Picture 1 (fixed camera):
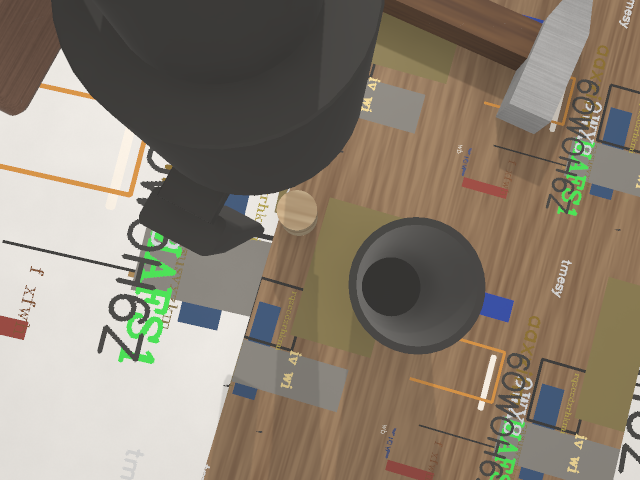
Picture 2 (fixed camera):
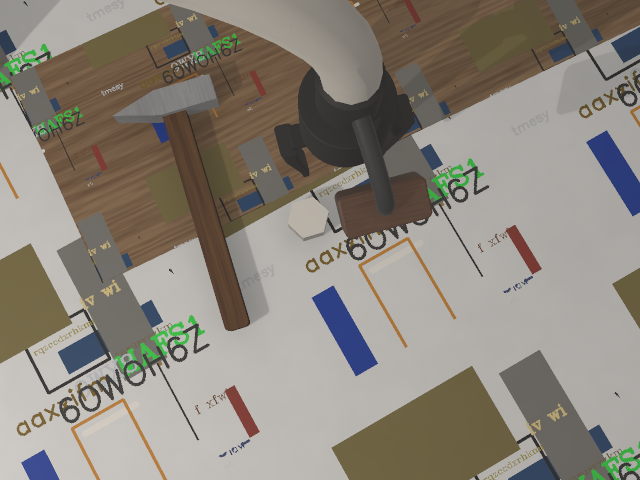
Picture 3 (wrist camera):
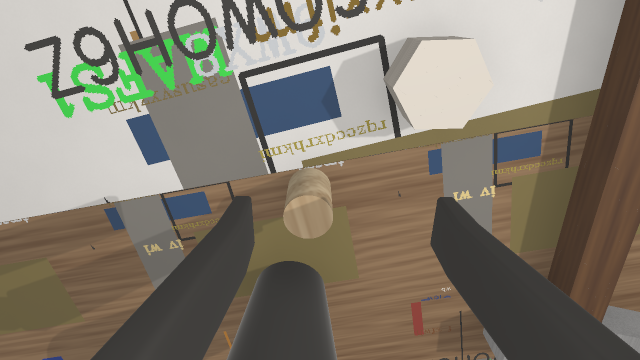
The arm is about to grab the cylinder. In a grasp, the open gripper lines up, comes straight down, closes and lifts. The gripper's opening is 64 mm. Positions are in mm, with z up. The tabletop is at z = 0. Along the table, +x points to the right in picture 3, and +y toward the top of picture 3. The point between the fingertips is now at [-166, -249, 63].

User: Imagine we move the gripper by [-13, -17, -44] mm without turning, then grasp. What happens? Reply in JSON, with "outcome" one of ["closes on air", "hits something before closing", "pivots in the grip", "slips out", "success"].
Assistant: {"outcome": "success"}

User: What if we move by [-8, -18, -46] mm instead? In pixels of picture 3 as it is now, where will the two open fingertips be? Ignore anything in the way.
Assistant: [254, 204] and [384, 205]

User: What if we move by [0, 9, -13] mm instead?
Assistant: [257, 182] and [426, 183]
